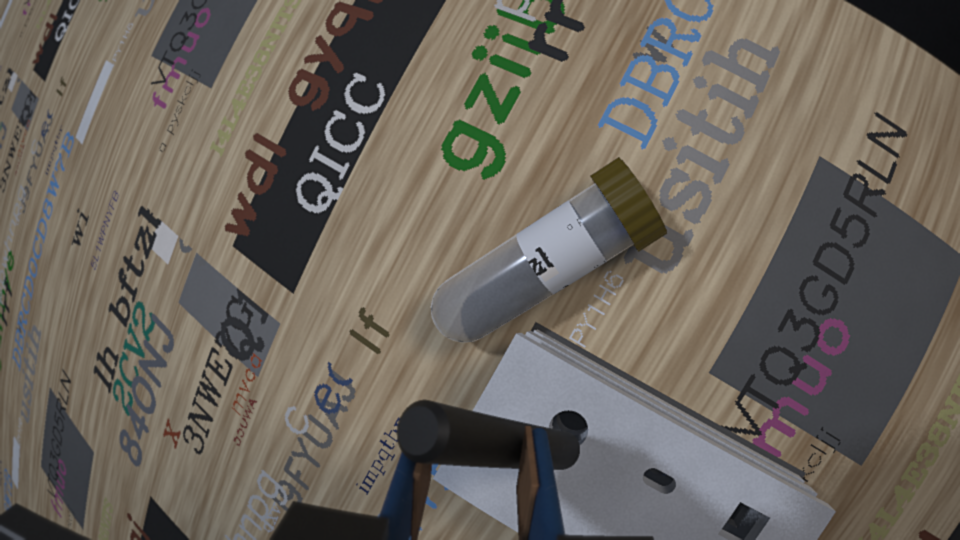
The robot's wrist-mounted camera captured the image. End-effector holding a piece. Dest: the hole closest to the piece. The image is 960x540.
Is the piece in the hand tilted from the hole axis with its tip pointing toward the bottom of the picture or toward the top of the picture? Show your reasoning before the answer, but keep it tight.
Tip at (563, 450)
50 mm back along its center line: (467, 438)
If it were straight, that would be at (529, 519)
The difference has a component of 70.4 px toward the top of the picture
At about 5.11 px/mm, that's 70.4 / 5.11 = 13.8 mm
Its back end leans asin(13.8 / 50) = 16° that way, so its tip points toward the bottom of the picture
Final answer: Down
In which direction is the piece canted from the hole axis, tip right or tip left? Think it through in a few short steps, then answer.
Tip at (563, 450)
50 mm back along its center line: (467, 438)
If it were straight, that would be at (529, 519)
The difference has a component of 68.1 px left
At about 5.38 px/mm, that's 68.1 / 5.38 = 12.7 mm
Its back end leans asin(12.7 / 50) = 15° that way, so its tip points right
Final answer: Right
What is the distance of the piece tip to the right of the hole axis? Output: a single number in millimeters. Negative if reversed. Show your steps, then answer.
Tip at (563, 450), hole at (568, 429)
Gap along the axis ≈ 8.5 mm
Pushed straight in, it lands at (566, 443)
Its miss has a component of 1.5 px left
Scale that way ≈ 3.49 px/mm
Offset = 1.5 / 3.49 = 0.4 mm
Final answer: -0.4
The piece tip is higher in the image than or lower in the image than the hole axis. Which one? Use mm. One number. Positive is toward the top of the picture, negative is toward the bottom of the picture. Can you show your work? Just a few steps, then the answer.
Tip at (563, 450), hole at (568, 429)
Gap along the axis ≈ 8.5 mm
Pushed straight in, it lands at (566, 443)
Its miss has a component of 13.5 px toward the bottom of the picture
Scale that way ≈ 3.38 px/mm
Offset = 13.5 / 3.38 = 4.0 mm
Final answer: -4.0
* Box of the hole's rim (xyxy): [548, 410, 588, 448]
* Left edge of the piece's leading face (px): (549, 450)
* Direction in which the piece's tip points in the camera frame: [0.51, 0.35, 0.79]
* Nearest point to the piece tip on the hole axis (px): (565, 436)
